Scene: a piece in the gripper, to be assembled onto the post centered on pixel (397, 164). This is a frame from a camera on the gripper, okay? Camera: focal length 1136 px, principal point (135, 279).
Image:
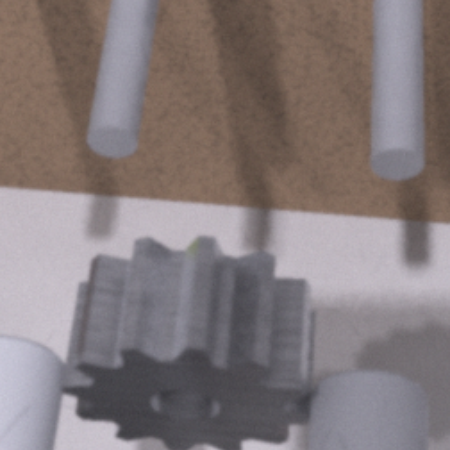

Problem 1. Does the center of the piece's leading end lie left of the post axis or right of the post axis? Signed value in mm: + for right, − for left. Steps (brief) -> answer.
Leading end at (196, 300), post at (397, 164)
Gap along the axis ≈ 8.7 mm
Pushed straight on, it lands at (203, 232)
Its miss has a component of 188.5 px left
Scale that way ≈ 9.67 px/mm
Offset = 188.5 / 9.67 = 19.5 mm
Answer: -19.5

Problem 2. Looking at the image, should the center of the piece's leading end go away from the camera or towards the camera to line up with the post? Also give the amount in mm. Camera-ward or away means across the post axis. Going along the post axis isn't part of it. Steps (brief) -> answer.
Leading end at (196, 300), post at (397, 164)
Gap along the axis ≈ 8.7 mm
Pushed straight on, it lands at (203, 232)
Its miss has a component of 77.2 px away from the camera
Scale that way ≈ 5.54 px/mm
Offset = 77.2 / 5.54 = 13.9 mm
Answer: Towards, 13.9 mm

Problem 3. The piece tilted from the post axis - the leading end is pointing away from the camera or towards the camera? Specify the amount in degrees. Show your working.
Leading end at (196, 300)
10 mm back along its center line: (187, 384)
If it were straight, that would be at (187, 384)
The difference has a component of 0.0 px towards the camera
At about 4.32 px/mm, that's 0.0 / 4.32 = 0.0 mm
Its tail end leans asin(0.0 / 10) = 0° that way
Answer: 0 degrees

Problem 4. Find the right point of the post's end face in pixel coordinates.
(423, 165)

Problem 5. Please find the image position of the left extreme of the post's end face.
(370, 163)

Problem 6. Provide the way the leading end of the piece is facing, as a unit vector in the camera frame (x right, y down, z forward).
[0.12, -0.85, 0.51]

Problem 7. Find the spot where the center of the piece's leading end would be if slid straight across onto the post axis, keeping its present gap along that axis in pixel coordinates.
(397, 238)
